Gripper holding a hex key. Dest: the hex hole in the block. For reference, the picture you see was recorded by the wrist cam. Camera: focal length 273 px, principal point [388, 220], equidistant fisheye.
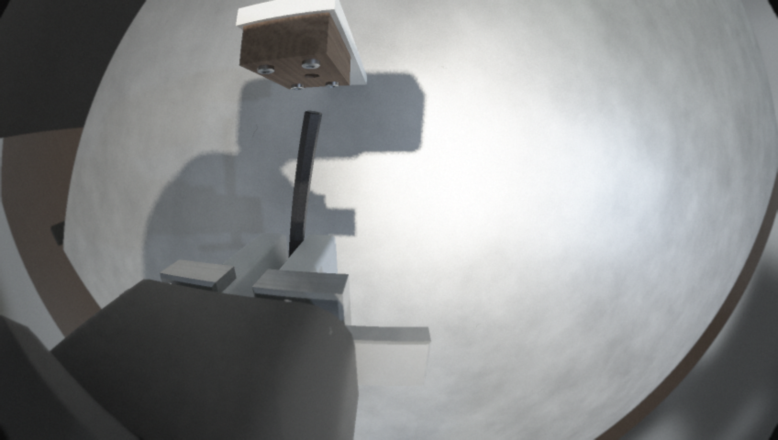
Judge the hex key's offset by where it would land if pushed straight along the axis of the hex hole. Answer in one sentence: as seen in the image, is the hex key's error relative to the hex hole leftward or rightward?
Its error is rightward.
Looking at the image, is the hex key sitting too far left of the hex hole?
No
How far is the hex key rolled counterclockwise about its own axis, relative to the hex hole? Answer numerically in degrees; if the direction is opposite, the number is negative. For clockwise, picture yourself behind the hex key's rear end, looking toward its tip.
0
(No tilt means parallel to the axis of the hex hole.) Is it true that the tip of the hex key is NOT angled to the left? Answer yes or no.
yes
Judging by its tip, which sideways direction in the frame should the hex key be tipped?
Left
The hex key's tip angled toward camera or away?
toward
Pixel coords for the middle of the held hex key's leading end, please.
[313, 111]
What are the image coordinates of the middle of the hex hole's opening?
[311, 75]
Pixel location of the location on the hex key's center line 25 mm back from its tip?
[302, 184]
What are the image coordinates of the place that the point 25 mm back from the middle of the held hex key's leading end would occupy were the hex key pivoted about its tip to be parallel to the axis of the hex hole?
[314, 190]
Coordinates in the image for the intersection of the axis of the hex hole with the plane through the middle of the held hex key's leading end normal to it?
[309, 112]
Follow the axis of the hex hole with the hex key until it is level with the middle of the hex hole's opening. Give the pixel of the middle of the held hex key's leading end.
[314, 75]
